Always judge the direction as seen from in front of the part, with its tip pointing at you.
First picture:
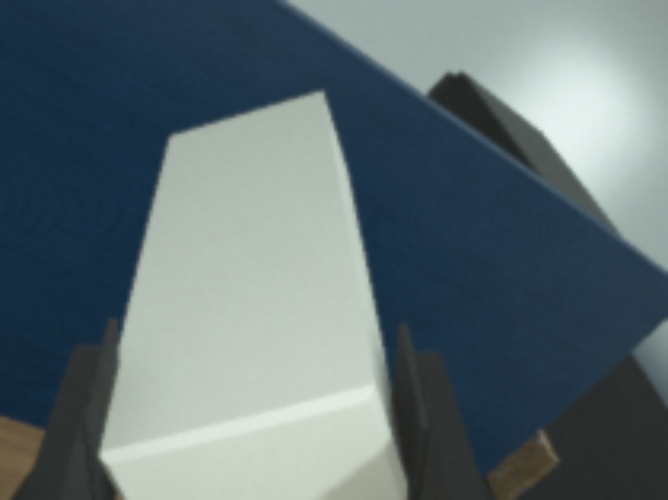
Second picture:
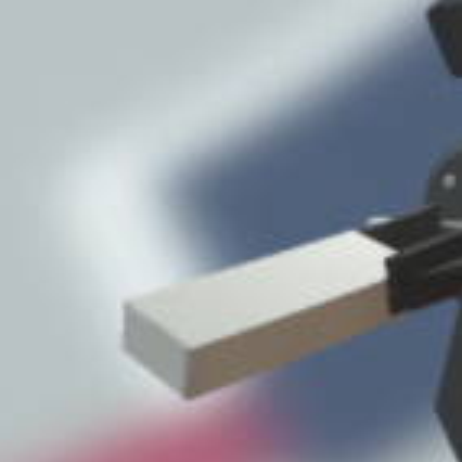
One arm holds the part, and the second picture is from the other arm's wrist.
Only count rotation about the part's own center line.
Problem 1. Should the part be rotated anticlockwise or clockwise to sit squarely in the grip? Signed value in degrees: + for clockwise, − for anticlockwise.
-19

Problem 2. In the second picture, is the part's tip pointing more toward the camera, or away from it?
Toward

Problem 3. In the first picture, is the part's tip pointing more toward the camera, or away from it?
Away
